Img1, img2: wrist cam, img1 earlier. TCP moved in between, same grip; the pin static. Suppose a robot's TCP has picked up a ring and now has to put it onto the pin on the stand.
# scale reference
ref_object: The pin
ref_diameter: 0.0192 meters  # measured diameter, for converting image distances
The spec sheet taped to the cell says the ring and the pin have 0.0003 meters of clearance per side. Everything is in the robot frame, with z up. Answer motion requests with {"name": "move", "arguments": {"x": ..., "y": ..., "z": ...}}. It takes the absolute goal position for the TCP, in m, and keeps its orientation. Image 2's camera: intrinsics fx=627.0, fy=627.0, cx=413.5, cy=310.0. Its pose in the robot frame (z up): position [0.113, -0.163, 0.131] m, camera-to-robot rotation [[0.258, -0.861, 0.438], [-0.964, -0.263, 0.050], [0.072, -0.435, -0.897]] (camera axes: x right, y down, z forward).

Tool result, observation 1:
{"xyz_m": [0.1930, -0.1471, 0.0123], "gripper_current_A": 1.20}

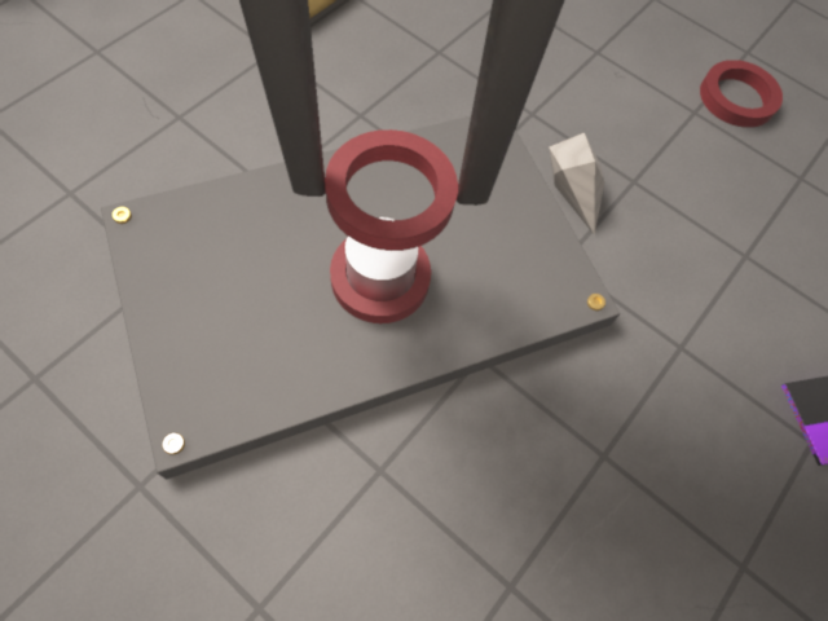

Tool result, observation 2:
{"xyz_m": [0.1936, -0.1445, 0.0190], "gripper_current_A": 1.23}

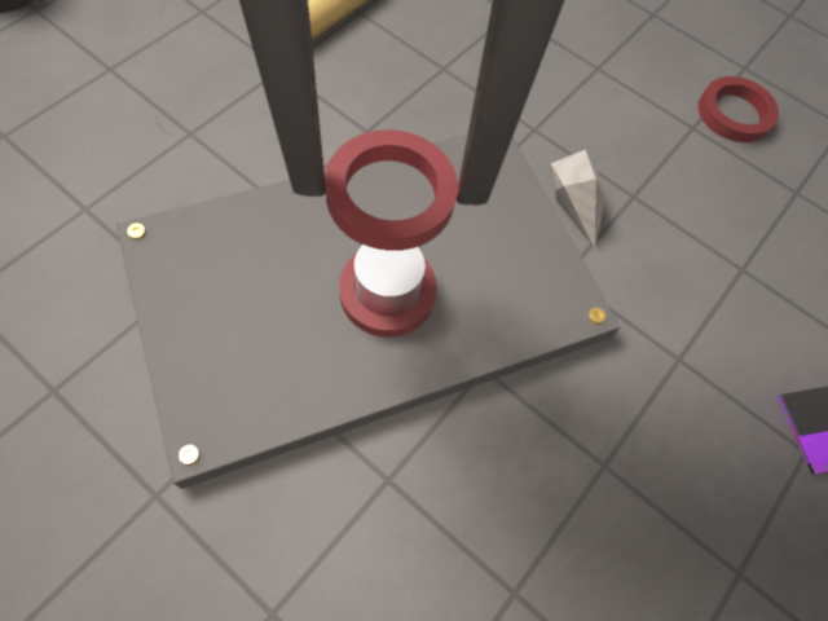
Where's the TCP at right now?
[0.1936, -0.1445, 0.0190]

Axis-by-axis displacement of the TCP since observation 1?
[0.0006, 0.0026, 0.0067]
